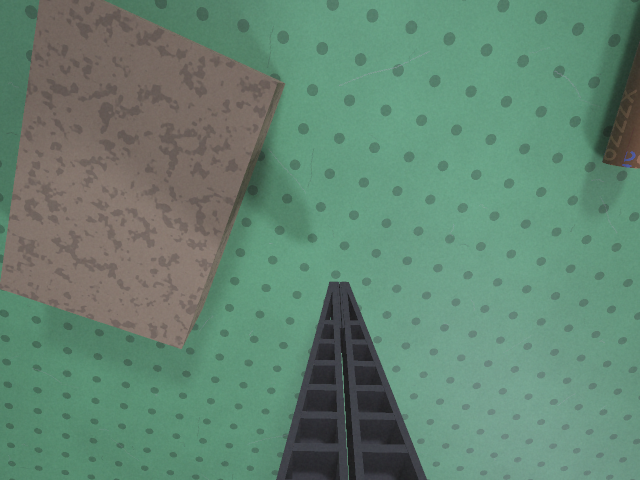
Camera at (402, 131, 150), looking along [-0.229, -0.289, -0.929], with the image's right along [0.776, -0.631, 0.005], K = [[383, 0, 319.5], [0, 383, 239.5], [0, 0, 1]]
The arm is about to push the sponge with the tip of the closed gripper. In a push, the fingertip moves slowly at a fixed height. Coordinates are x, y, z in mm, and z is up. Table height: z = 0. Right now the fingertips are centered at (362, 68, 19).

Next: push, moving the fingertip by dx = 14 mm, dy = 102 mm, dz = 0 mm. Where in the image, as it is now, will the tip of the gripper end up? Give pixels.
(167, 38)

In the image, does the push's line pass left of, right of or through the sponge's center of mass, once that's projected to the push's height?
Right of it

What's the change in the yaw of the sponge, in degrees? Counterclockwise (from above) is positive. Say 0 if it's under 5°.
33
